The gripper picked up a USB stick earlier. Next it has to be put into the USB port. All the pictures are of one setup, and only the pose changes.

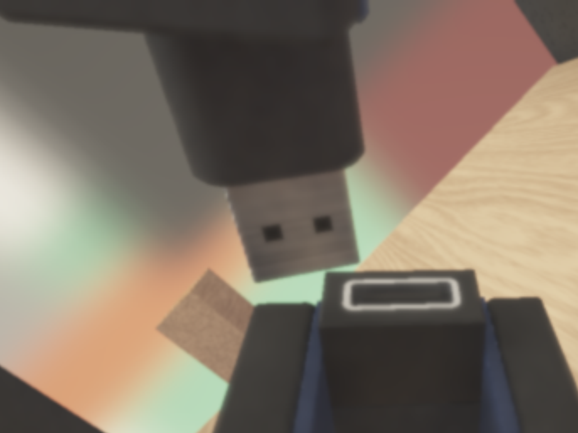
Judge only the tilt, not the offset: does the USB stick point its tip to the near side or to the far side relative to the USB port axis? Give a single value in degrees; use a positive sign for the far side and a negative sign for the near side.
1
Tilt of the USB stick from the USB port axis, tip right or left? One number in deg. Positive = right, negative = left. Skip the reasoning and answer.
3
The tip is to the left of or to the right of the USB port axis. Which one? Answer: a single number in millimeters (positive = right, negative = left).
-11
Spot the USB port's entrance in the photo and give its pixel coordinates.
(402, 293)
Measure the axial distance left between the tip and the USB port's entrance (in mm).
4

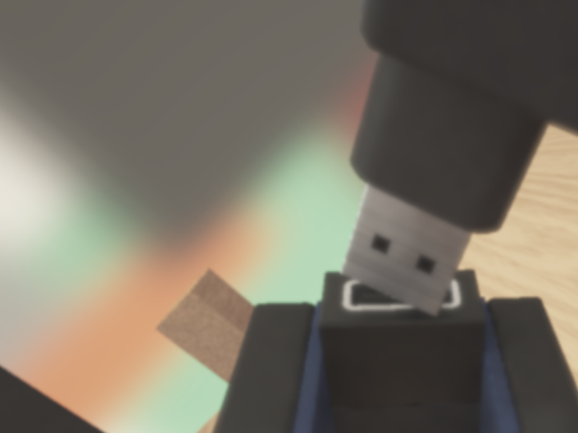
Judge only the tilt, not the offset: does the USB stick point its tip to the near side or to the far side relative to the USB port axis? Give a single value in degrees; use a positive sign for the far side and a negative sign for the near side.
0
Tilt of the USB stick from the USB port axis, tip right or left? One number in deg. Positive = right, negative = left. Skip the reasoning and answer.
-20
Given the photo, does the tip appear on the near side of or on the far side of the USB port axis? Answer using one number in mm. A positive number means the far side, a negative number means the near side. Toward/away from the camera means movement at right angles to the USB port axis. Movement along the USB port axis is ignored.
-2
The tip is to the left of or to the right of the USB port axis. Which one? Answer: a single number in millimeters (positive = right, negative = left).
-1
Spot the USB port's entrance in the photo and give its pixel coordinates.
(402, 293)
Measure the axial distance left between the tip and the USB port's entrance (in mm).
2

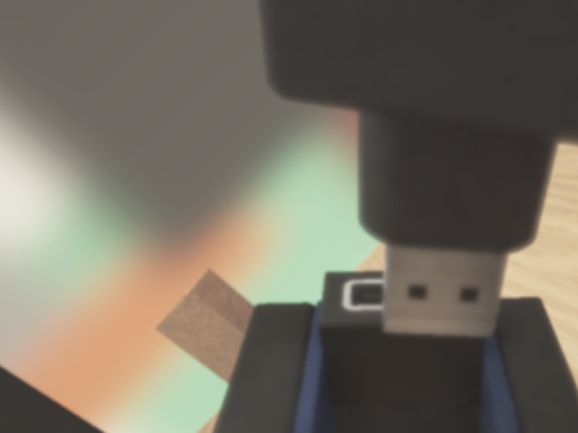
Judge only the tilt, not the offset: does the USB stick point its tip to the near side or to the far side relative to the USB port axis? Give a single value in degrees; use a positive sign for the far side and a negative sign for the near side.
5
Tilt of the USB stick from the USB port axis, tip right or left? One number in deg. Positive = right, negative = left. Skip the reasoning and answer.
-5
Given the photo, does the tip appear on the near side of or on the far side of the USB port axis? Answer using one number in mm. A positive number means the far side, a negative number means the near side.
-9
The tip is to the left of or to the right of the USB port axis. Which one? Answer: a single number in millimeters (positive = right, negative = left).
4
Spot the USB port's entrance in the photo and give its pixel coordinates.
(402, 293)
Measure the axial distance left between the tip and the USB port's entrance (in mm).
2
